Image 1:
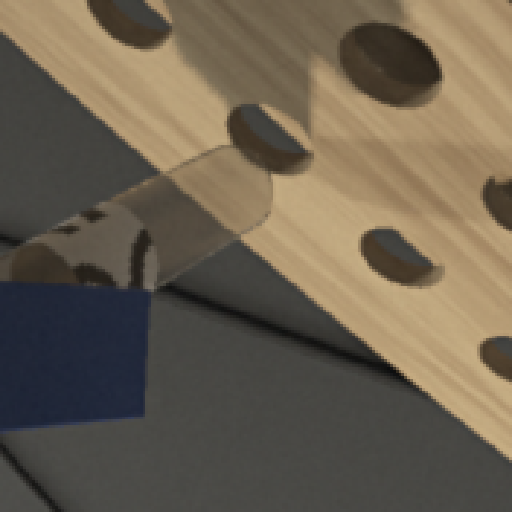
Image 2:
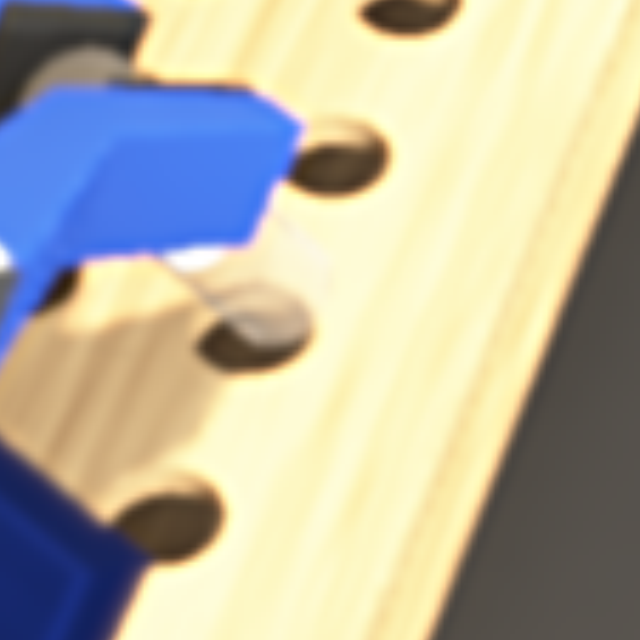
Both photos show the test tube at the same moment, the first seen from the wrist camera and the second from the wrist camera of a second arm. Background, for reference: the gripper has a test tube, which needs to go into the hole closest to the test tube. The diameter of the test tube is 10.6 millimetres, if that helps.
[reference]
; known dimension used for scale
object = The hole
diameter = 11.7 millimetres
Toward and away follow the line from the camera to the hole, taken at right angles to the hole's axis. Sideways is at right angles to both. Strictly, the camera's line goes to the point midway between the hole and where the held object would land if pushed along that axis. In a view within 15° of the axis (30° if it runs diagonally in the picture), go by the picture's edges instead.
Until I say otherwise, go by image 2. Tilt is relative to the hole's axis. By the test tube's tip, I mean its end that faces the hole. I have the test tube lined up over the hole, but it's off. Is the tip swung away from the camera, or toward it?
Away from the camera.
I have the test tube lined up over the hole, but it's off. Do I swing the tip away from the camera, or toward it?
Toward the camera.
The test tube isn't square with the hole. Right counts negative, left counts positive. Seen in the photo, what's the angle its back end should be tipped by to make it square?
-20.0°
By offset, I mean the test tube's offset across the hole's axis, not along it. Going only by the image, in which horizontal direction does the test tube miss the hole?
Rightward
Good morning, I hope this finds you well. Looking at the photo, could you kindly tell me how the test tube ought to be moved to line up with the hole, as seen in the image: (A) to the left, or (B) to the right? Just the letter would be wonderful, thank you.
A
